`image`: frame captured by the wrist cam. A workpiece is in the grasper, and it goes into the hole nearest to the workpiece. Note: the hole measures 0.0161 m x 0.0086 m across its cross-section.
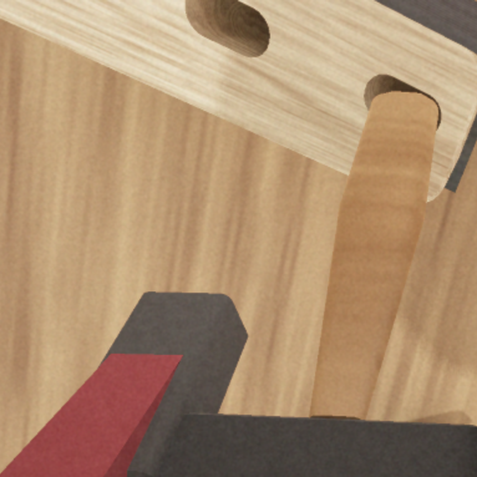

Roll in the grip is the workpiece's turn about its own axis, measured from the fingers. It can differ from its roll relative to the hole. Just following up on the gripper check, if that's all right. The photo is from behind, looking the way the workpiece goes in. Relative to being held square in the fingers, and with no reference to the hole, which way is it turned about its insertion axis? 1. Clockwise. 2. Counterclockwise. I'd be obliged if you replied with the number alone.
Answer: 1

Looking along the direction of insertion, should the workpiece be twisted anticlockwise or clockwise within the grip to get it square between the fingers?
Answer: anticlockwise

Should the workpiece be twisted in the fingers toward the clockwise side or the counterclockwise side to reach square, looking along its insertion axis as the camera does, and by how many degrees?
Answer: the counterclockwise side, 3 degrees

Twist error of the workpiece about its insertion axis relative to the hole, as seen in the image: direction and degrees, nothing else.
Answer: counterclockwise 20°

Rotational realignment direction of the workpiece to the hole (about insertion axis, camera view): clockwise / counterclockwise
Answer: clockwise

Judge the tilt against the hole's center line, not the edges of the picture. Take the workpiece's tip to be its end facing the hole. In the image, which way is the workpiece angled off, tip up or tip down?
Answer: Tip up

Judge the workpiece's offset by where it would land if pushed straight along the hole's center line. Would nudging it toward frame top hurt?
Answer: Yes

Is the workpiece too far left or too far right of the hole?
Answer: right

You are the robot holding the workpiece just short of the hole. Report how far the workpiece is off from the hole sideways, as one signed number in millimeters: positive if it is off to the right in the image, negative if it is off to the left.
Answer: +1 mm
